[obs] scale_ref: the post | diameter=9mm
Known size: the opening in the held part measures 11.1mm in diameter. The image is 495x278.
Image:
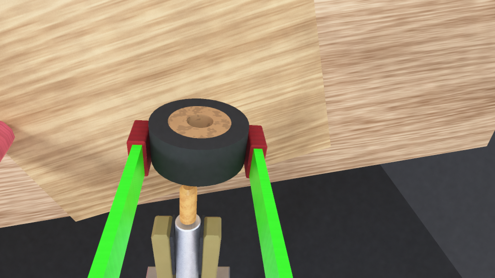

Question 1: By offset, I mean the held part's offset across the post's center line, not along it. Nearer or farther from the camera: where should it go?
farther
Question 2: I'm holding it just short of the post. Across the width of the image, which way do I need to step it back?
To the left.
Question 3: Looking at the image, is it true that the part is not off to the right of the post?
No
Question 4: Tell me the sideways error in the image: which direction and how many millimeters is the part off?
Right, 4.7 mm
